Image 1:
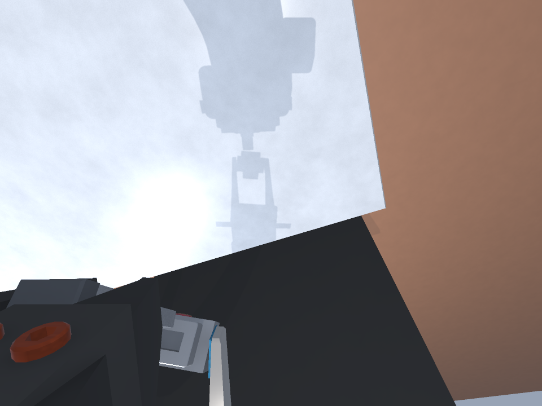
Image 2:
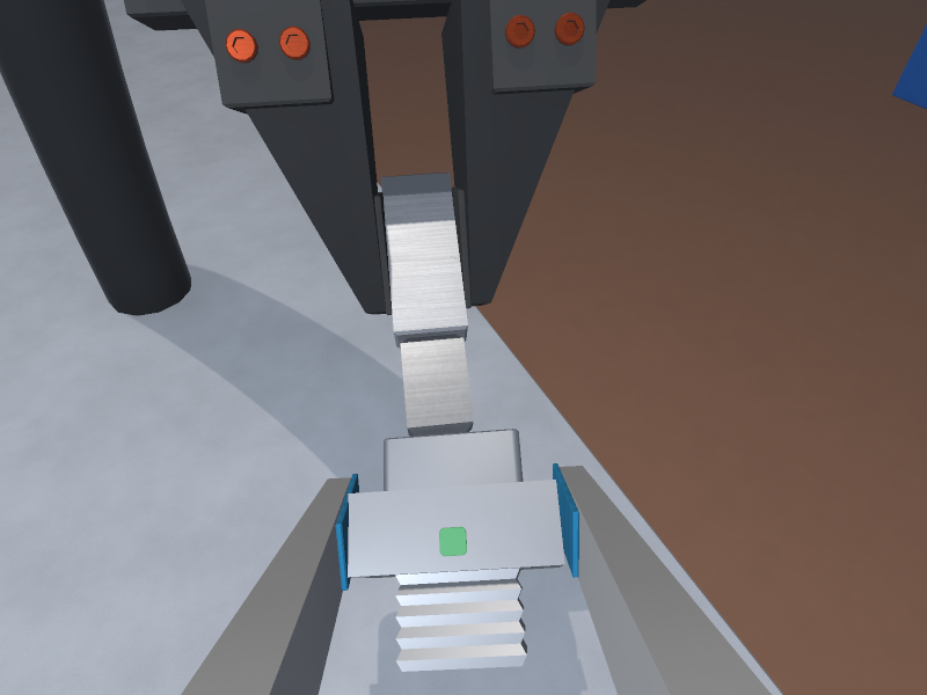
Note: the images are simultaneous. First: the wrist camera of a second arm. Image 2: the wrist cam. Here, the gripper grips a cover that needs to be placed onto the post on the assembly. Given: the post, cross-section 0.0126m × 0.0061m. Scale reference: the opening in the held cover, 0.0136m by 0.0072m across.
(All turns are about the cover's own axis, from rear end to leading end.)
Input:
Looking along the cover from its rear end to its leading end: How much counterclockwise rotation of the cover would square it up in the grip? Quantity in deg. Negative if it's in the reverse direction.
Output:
-6.1
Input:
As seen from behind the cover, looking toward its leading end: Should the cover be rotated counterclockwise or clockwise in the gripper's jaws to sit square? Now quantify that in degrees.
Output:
clockwise, 6.1°
